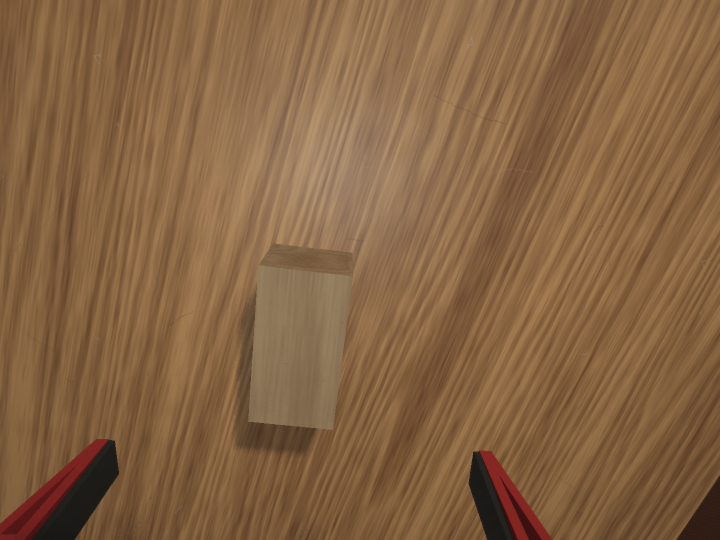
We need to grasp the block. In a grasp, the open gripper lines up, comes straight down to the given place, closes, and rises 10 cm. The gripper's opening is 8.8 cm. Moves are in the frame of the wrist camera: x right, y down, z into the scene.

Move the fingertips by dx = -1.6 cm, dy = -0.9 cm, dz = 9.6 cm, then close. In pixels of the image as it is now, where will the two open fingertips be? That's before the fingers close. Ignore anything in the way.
[194, 350] and [386, 357]

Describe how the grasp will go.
The fingers miss it, and close on air.
